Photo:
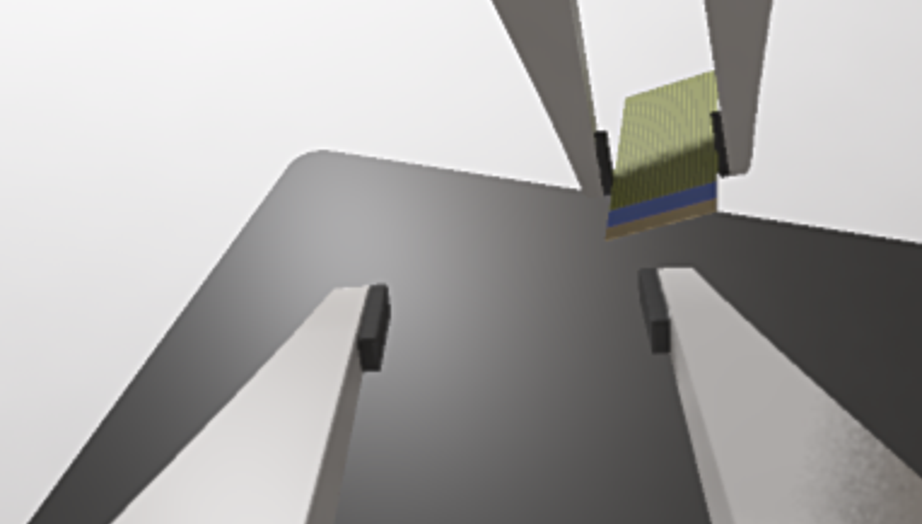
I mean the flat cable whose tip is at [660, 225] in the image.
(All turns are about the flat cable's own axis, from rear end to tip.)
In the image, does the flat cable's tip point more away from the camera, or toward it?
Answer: Toward
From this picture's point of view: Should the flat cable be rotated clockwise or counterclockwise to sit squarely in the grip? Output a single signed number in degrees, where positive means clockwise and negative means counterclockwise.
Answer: 8
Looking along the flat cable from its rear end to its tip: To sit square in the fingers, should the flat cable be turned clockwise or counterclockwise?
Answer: Counterclockwise
